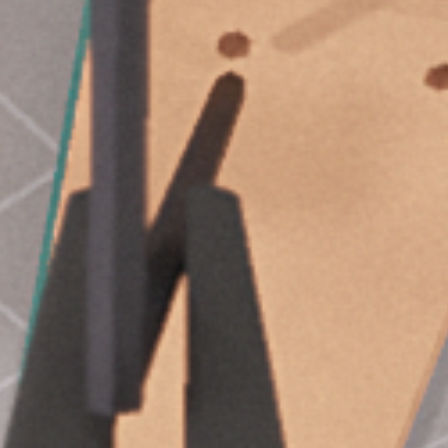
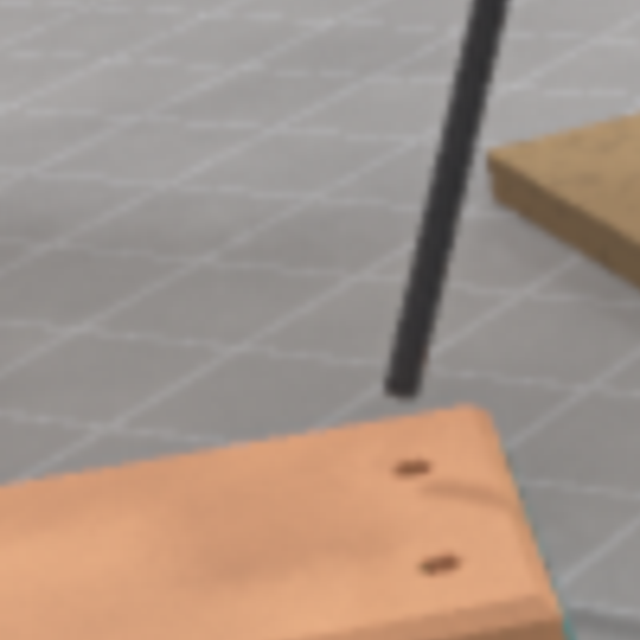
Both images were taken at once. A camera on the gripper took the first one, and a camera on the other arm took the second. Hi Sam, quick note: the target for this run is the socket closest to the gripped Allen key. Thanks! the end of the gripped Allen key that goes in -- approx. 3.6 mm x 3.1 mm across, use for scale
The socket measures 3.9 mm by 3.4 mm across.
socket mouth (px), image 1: (234, 46)
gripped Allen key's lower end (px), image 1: (231, 86)
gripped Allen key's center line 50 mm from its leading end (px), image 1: (170, 239)
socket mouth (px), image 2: (412, 468)
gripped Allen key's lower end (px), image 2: (399, 396)
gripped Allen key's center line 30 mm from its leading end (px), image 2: (472, 79)
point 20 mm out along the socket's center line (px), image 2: (379, 267)
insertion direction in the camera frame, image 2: [0.07, 0.91, 0.40]
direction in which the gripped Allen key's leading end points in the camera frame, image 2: [-0.25, 0.96, 0.12]
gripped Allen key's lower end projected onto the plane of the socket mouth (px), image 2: (411, 466)
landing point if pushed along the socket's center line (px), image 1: (230, 46)
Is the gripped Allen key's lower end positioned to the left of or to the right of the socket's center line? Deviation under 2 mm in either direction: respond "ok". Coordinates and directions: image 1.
ok
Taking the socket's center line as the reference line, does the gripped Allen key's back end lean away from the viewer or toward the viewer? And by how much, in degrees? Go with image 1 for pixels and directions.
toward, 24 deg
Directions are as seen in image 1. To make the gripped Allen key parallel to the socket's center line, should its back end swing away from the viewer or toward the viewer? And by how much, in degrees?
away, 24 deg
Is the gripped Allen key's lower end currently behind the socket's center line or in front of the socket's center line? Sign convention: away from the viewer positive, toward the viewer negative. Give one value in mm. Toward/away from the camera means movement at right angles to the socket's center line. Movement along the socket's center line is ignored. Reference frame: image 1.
-0.1
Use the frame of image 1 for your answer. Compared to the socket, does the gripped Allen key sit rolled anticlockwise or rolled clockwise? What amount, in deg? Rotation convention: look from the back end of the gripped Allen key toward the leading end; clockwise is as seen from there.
Unclear from this view: somewhere between 0 deg and 31 deg anticlockwise. I'd look again from closer, or from another side.
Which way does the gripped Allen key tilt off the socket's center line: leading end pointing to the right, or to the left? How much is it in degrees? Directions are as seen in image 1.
right, 5 deg
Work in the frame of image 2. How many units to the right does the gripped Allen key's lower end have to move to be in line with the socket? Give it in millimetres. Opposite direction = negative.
0.1
